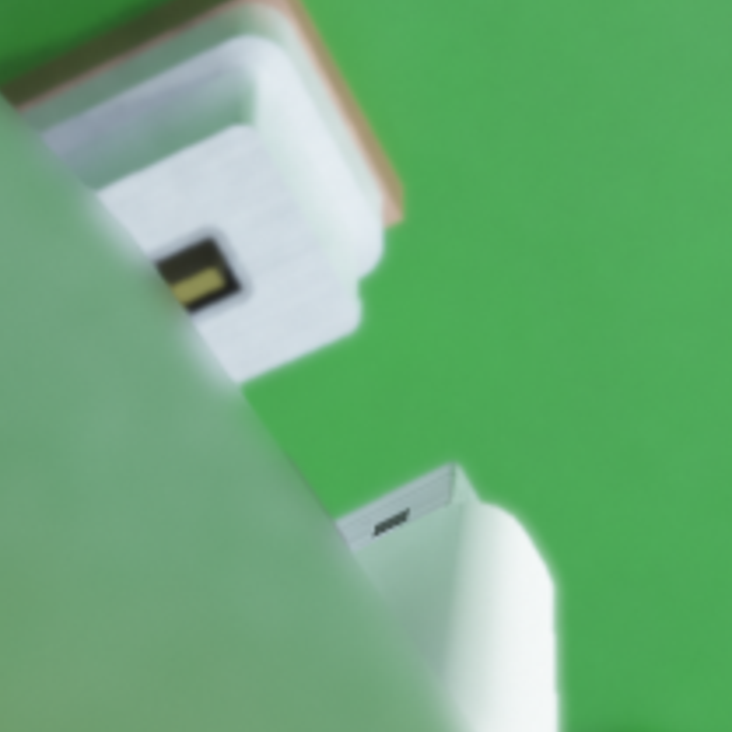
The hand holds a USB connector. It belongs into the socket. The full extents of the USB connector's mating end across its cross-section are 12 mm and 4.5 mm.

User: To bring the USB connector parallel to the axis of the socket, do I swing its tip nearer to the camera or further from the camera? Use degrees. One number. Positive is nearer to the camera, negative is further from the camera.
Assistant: 13
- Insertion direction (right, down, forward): [0.00, -0.41, 0.91]
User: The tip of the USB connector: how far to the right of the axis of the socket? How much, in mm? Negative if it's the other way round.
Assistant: 15
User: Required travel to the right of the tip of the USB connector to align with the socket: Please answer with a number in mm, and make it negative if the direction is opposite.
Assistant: -15
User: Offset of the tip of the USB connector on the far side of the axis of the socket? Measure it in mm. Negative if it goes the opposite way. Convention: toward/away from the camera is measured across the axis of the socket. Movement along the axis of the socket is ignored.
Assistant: -3
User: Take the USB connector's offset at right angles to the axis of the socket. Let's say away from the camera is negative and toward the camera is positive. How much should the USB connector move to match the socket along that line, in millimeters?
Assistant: -3 mm
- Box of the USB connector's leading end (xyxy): [257, 457, 498, 630]
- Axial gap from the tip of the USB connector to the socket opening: 33 mm
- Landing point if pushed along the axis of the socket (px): (363, 279)
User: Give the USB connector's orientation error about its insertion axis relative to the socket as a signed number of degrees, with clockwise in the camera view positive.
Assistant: -4°
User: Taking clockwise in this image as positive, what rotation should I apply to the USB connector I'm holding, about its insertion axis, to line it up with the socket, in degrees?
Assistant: +4°
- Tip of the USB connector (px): (376, 545)
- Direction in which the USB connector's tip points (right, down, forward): [0.11, -0.20, 0.97]
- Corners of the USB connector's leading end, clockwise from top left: (257, 559), (456, 457), (498, 531), (299, 630)
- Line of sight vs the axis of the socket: 26°
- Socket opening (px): (150, 299)
